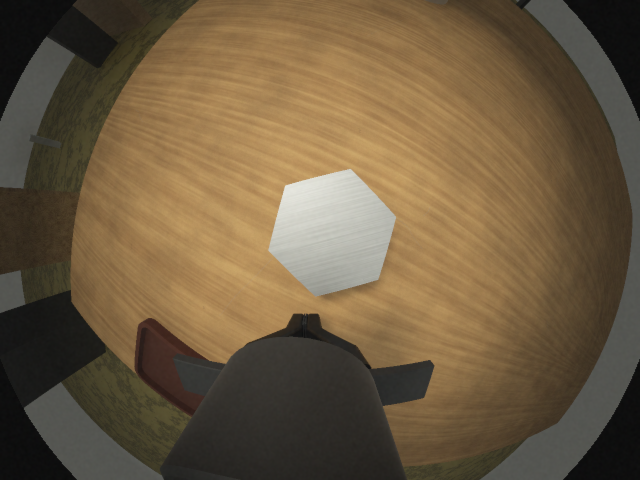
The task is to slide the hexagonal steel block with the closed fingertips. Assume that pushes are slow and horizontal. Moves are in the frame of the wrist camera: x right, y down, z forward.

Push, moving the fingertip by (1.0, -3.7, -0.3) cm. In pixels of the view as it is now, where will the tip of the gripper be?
(320, 277)

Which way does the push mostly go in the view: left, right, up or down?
up

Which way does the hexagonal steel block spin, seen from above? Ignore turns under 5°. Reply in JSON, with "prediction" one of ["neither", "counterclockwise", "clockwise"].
{"prediction": "neither"}

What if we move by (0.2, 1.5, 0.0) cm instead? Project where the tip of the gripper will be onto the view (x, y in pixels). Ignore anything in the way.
(309, 345)

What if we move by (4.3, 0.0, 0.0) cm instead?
(365, 325)
